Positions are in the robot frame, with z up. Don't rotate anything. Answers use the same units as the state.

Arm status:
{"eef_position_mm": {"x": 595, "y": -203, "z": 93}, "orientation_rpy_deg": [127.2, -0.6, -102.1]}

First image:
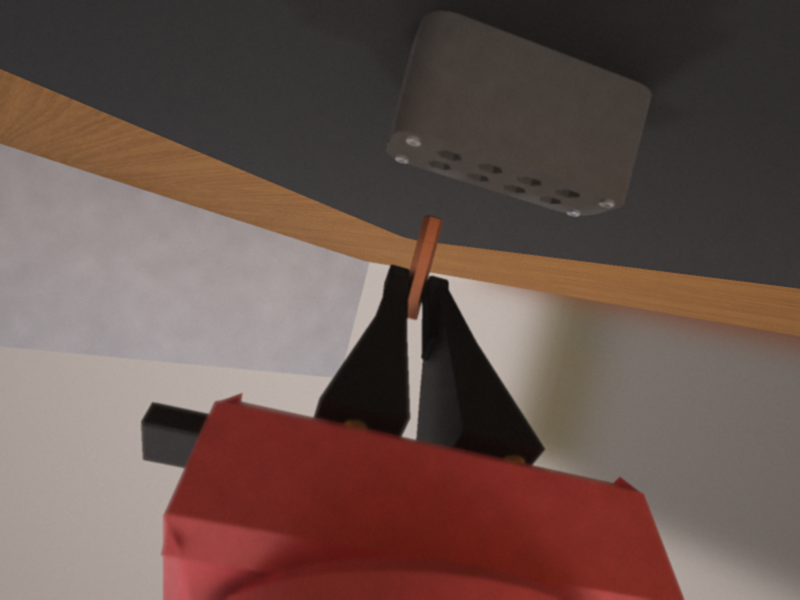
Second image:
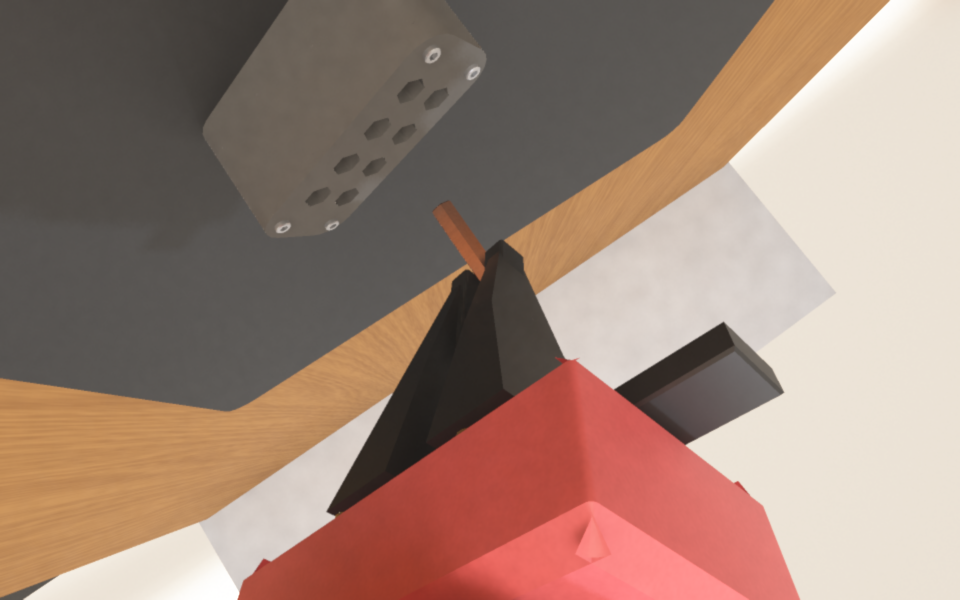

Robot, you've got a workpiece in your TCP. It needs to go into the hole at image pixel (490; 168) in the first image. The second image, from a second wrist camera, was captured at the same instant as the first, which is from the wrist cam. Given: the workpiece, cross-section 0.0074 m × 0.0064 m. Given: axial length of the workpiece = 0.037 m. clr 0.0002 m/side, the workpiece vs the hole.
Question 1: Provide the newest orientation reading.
[127.2, -0.6, -102.1]
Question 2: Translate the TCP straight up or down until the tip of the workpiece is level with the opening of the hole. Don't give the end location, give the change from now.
{"x": 0, "y": 0, "z": -10}
